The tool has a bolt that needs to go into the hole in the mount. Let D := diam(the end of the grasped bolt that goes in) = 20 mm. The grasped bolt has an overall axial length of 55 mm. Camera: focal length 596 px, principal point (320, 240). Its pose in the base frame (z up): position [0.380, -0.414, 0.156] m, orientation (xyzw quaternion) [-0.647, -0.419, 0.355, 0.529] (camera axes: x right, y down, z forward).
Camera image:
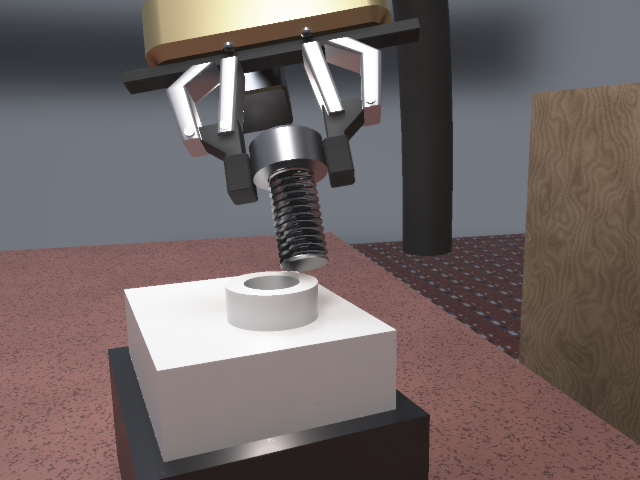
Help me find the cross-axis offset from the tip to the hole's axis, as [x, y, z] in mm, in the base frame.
[2.8, -14.9, 0.0]
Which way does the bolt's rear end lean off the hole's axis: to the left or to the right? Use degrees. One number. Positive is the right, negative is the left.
-7
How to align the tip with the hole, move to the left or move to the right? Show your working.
Tip at (305, 264), hole at (271, 282)
Gap along the axis ≈ 4.7 mm
Pushed straight in, it lands at (305, 276)
Its miss has a component of 33.9 px to the right
Scale that way ≈ 2.59 px/mm
Offset = 33.9 / 2.59 = 13.1 mm
Answer: left
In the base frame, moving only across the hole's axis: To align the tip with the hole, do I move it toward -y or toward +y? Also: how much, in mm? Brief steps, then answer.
Move to the right ≈ -13.1 mm, along [0.34, 0.94, 0.00]
Move further from the camera ≈ -7.8 mm, along [-0.94, 0.34, 0.00]
y: -13.1 × 0.94 + -7.8 × 0.34 = -15.0 mm
Answer: -y, 15.0 mm
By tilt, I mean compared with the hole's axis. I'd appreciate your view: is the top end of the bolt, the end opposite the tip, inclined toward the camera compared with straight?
No
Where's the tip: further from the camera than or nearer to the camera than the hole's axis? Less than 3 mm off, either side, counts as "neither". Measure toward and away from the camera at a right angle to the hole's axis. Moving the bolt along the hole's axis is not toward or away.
further
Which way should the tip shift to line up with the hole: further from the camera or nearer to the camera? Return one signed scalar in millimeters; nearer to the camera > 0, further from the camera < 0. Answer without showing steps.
7.8
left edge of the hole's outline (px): (243, 283)
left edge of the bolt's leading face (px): (282, 268)
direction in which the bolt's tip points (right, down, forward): [0.16, 0.94, -0.31]
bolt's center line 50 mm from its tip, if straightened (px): (302, 135)
